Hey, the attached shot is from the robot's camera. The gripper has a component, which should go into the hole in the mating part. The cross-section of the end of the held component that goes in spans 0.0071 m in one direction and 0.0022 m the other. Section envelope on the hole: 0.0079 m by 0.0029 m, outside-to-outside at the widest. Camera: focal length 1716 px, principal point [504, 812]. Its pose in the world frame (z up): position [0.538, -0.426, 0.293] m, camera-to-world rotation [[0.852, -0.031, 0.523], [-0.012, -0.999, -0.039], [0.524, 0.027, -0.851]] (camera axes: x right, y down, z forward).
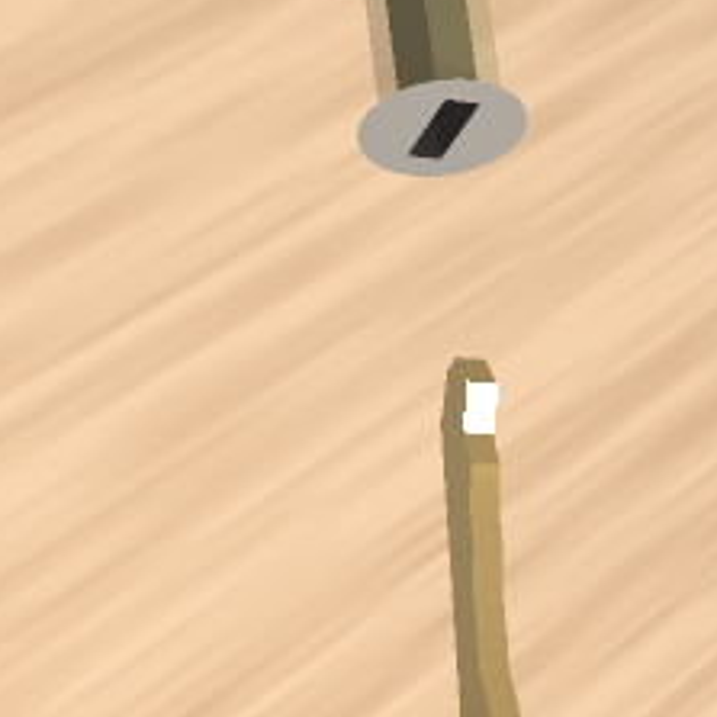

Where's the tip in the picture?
[466, 365]

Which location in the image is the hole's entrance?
[442, 130]

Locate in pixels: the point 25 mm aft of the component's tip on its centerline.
[489, 697]

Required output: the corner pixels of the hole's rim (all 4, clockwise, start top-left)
[445, 98], [480, 103], [440, 159], [406, 155]

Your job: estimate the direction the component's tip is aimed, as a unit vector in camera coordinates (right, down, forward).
[-0.07, -0.98, 0.19]

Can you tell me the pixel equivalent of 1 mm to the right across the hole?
13.1

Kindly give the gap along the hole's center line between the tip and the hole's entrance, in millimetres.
21 mm

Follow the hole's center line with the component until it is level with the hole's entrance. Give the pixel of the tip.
[431, 107]

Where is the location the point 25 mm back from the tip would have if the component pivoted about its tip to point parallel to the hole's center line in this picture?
[511, 697]

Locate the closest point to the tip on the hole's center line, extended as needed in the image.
[477, 381]

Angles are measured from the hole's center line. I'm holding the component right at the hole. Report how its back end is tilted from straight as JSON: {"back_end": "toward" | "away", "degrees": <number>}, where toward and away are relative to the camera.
{"back_end": "toward", "degrees": 2.0}

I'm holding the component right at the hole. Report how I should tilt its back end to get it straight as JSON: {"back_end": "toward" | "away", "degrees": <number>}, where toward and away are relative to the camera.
{"back_end": "away", "degrees": 2.0}

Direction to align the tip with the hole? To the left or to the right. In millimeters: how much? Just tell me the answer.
right, 1 mm

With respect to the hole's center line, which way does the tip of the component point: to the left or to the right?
right

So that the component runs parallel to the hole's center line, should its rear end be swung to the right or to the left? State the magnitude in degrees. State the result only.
right, 3.5 degrees

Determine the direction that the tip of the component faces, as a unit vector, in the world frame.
[0.07, 0.97, -0.22]

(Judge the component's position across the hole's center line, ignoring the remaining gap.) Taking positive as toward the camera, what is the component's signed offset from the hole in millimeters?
+3 mm

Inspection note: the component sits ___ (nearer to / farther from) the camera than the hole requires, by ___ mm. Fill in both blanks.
Nearer to, 3 mm

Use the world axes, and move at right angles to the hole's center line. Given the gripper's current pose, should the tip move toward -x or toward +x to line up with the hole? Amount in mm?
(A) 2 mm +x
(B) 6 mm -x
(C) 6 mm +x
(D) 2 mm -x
A

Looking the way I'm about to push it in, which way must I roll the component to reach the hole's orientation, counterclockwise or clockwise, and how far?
Clockwise, 6.6°.

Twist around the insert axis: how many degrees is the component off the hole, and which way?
6.6°, counterclockwise

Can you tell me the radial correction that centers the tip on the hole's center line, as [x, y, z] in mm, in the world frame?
[2.3, -0.6, -2.4]
